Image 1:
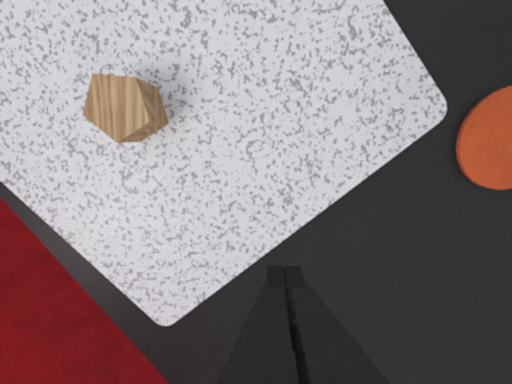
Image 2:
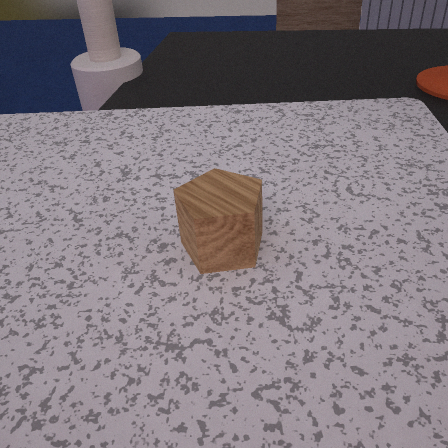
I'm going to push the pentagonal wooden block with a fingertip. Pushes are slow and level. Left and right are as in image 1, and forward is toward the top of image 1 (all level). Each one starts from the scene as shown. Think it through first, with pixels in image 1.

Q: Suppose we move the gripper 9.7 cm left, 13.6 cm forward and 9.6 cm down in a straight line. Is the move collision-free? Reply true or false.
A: Path of the gripper's tip: [283, 276] to [132, 16]
Height above the table: 16.0 cm to 6.4 cm
Nothing is in the way.
Answer: true

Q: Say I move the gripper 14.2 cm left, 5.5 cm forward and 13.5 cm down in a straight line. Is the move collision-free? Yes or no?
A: Path of the gripper's tip: [283, 276] to [117, 136]
Height above the table: 16.0 cm to 2.5 cm
After 17.7 cm, a finger hits the pentagonal wooden block at [119, 141].
Answer: No
